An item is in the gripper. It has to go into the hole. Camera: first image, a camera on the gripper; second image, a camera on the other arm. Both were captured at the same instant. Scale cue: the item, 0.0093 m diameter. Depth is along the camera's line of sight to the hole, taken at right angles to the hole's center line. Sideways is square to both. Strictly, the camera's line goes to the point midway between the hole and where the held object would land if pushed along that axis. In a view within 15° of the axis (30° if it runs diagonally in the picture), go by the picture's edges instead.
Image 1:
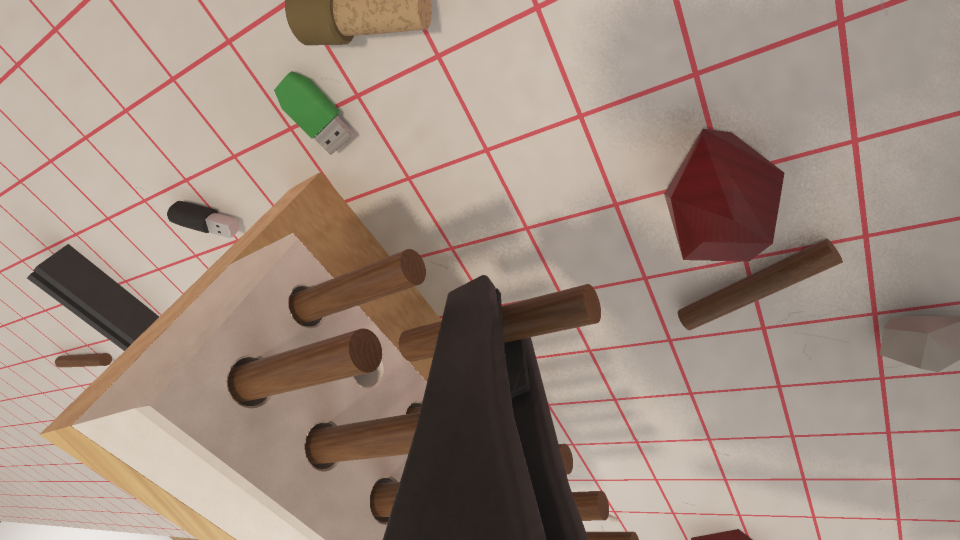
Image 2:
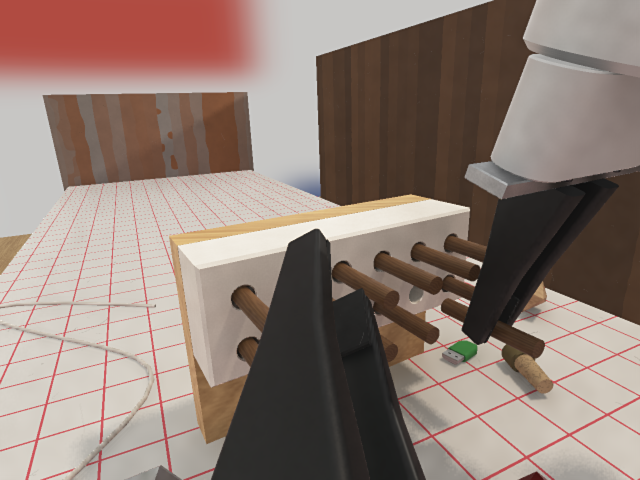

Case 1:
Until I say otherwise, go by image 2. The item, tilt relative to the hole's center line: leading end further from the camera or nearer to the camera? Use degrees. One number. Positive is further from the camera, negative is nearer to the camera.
+1.1
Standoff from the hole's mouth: 20.7 mm
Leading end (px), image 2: (446, 305)
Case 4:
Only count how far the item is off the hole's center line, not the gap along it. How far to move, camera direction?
3.5 mm toward the camera.
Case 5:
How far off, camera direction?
3.5 mm too far from the camera.
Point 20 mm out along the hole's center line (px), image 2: (441, 306)
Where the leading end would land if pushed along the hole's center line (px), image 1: (361, 358)
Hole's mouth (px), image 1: (367, 367)
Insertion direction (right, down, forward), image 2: [-0.51, -0.24, 0.83]
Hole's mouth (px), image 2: (417, 293)
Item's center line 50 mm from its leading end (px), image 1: (564, 310)
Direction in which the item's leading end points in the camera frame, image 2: [-0.50, -0.22, 0.84]
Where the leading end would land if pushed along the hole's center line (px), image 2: (421, 293)
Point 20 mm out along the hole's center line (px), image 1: (415, 356)
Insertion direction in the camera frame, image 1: [-0.80, 0.27, 0.53]
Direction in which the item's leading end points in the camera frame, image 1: [-0.80, 0.25, 0.54]
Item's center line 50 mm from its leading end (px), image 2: (524, 342)
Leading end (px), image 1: (410, 345)
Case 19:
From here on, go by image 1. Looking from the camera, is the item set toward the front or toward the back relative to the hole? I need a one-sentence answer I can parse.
It is set toward the front.
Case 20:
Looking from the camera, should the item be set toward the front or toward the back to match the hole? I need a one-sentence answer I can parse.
It should be set toward the back.
